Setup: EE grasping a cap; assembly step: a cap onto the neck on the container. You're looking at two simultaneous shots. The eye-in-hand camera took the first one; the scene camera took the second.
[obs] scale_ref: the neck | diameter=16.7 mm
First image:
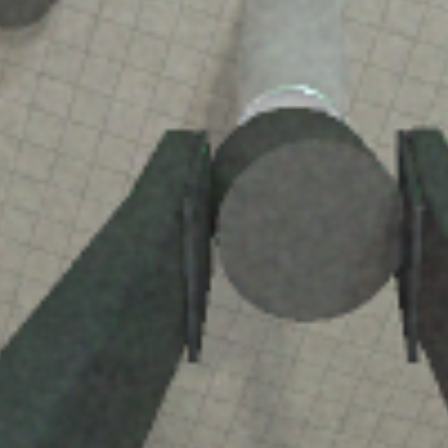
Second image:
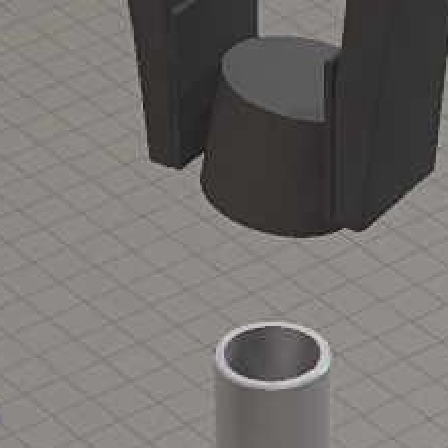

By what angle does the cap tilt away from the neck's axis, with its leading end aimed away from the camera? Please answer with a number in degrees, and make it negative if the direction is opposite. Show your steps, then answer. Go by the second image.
Leading end at [279, 193]
10 mm back along its center line: [293, 131]
If it were straight, that would be at [279, 131]
The difference has a component of 0.5 px away from the camera
At about 3.87 px/mm, that's 0.5 / 3.87 = 0.1 mm
Its rear end leans asin(0.1 / 10) = 1° that way, so its leading end points towards the camera
Answer: -1

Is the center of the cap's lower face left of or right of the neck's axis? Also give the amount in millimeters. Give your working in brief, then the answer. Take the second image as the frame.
Leading end at [279, 193], neck at [272, 353]
Gap along the axis ≈ 25.0 mm
Pushed straight on, it lands at [281, 345]
Its miss has a component of 9.8 px right
Scale that way ≈ 7.13 px/mm
Offset = 9.8 / 7.13 = 1.4 mm
Answer: 1.4 mm right

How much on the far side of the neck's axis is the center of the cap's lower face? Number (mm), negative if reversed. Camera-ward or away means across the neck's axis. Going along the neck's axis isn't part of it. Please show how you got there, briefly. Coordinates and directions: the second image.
The second image: leading end at [279, 193], neck at [272, 353]
The first image: leading end at [290, 189], neck at [292, 139]
Let g be the gap along the axis, d the offset away from the second image's camera, and s the offset to the right in the second image
s ≈ 1.4 mm
In the second image it looks 21.7 mm out along the axis: 0.82 g + 0.57 d = 21.7
In the first image it looks 6.5 mm out along the axis: 0.35 g - 0.76 d - 0.54 s = 6.5
Solving: g = 25.1 mm, d = 2.0 mm
Answer: 2.0
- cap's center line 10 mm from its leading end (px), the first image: [302, 212]
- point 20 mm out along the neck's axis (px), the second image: [270, 233]
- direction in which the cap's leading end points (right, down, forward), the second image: [-0.17, 0.80, 0.57]
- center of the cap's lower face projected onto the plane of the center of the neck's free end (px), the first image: [292, 124]

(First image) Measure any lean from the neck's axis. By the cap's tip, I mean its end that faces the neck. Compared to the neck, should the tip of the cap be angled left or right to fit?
Right.

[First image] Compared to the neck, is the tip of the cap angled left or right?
Left.
